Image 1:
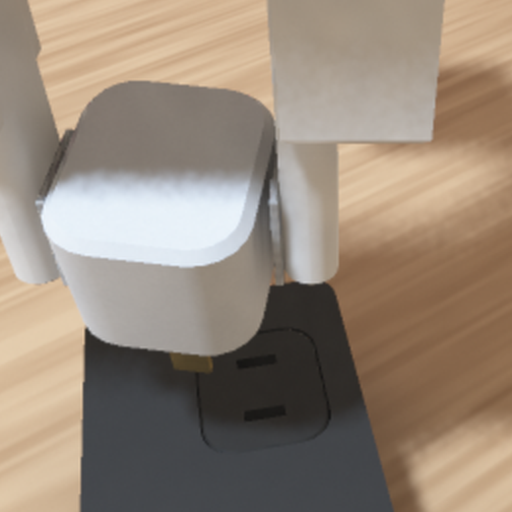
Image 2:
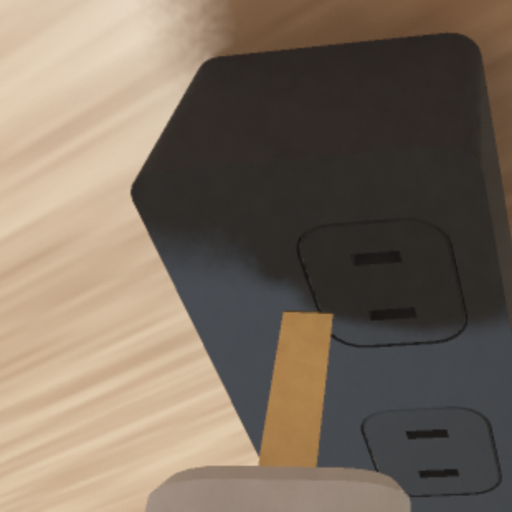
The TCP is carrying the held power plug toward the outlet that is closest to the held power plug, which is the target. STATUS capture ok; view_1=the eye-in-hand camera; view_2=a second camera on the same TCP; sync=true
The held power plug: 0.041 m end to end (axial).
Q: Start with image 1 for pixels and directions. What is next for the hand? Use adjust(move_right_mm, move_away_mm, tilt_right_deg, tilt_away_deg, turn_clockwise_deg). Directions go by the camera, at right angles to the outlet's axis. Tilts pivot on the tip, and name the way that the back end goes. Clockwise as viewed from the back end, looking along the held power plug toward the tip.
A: adjust(8.3, -5.2, -1, 10, -18)

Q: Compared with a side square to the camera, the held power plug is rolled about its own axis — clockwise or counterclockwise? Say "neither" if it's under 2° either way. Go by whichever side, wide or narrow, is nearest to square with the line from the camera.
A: clockwise

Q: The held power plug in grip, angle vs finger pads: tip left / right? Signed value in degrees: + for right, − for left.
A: -1

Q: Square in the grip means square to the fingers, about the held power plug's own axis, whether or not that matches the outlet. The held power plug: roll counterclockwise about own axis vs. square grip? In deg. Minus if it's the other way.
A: -7
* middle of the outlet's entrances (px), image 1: (260, 386)
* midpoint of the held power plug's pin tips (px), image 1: (201, 338)
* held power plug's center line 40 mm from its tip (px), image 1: (162, 163)
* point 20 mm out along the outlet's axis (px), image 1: (245, 304)
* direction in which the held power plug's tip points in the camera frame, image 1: [-0.02, 0.49, 0.87]
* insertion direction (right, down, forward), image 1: [0.04, 0.63, 0.77]
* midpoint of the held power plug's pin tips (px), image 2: (306, 334)
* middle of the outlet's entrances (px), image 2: (384, 287)
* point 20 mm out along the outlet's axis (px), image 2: (364, 437)
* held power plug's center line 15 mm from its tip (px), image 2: (288, 472)
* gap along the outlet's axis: 9.6 mm
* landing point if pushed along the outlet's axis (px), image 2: (321, 270)
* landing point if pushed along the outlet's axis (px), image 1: (210, 375)

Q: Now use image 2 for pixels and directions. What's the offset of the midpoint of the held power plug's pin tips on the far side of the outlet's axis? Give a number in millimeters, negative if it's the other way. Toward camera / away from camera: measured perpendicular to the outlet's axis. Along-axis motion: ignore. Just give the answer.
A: -1.7
